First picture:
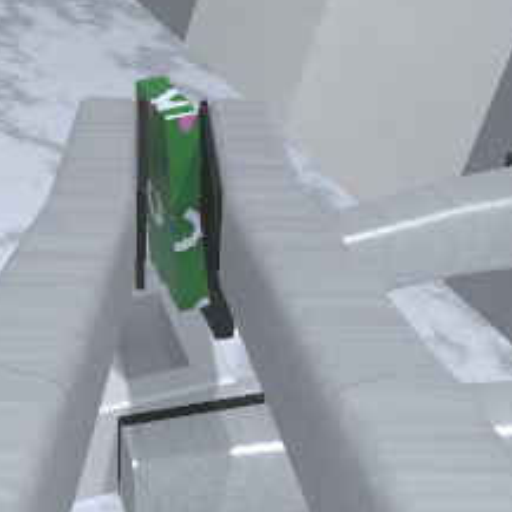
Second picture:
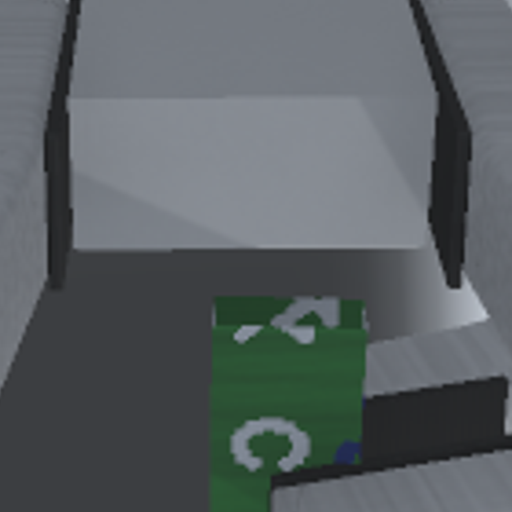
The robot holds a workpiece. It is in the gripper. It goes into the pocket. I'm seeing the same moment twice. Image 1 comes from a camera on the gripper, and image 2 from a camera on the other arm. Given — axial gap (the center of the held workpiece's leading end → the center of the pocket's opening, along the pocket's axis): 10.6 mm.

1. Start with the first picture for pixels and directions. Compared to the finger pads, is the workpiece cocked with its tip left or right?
Right
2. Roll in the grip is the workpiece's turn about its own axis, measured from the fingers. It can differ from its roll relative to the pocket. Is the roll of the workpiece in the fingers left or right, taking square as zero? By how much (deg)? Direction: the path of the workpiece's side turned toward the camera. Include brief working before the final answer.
Across its tip, its midline runs from (164, 286) to (193, 279)
Square in the fingers, that would run from (163, 284) to (194, 282)
So it's rolled about 17° right
So: 17 degrees right
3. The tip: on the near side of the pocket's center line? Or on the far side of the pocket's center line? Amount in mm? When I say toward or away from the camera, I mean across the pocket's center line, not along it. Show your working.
The first picture: tip at (179, 283), pocket at (143, 333)
The second picture: tip at (289, 311), pocket at (253, 183)
Let g be the gap along the axis, d the offset away from the first picture's camera, and s the offset to the right in the first picture
s ≈ 6.3 mm
In the first picture it looks 7.0 mm out along the axis: 0.79 g + 0.61 d - 0.01 s = 7.0
In the second picture it looks 3.7 mm across the axis (right is positive): -0.96 d + 0.26 s = 3.7
Solving: g = 10.6 mm, d = -2.1 mm
So: 2.1 mm to the near side
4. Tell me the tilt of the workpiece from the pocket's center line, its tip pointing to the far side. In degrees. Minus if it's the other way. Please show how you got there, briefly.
If it were straight, the workpiece would be seen about 55° from end-on
It's seen about 55° from end-on
Its tail end leans 55 - 55 = 0°
So: 0
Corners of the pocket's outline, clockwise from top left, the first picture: (100, 304), (158, 292), (191, 365), (127, 380)
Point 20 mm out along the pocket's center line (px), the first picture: (134, 227)
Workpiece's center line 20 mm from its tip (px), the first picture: (170, 171)
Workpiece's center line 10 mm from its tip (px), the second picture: (286, 394)
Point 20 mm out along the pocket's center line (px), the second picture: (249, 350)
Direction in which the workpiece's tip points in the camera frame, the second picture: [0.01, -0.91, -0.41]
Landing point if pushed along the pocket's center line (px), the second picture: (292, 219)
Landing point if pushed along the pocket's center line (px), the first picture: (183, 338)
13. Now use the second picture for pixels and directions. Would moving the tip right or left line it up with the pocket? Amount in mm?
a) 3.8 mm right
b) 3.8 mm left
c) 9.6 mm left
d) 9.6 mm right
b
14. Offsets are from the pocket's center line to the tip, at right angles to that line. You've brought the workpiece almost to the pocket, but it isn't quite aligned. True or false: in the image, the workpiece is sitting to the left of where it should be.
False
